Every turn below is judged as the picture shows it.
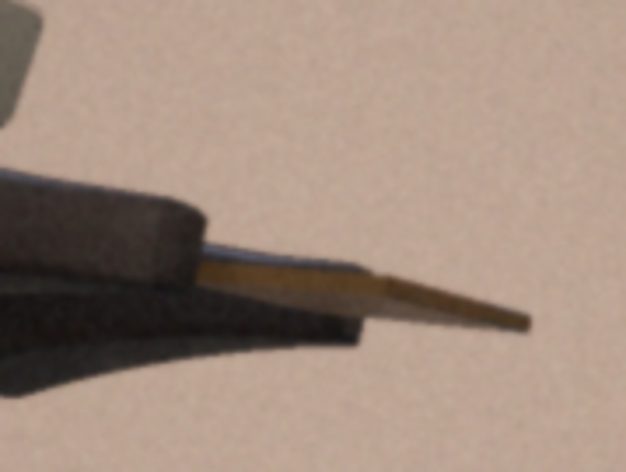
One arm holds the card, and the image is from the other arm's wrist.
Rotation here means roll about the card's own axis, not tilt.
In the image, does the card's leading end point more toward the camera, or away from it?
toward

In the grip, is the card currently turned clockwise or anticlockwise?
anticlockwise
